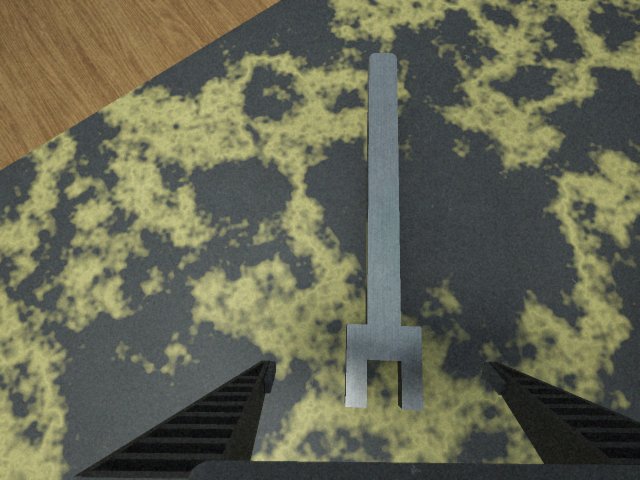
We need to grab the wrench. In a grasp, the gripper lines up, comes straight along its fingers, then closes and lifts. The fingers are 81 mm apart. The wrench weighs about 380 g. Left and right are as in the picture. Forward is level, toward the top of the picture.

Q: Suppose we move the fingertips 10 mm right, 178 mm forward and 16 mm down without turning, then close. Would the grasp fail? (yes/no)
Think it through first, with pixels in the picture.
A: Open fingertips: (308, 29) and (452, 26)
Their height above the table: 46 mm
Way in: clear.
Between the pads: nothing. They close 37 mm short of it.
Answer: yes

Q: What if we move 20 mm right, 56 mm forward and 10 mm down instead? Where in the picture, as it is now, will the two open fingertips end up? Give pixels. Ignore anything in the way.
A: (326, 235) and (503, 234)

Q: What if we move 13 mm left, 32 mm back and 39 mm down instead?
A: (259, 428) and (427, 429)

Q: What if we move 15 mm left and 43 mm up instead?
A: (199, 382) and (492, 384)

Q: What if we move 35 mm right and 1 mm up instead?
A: (365, 366) and (575, 367)
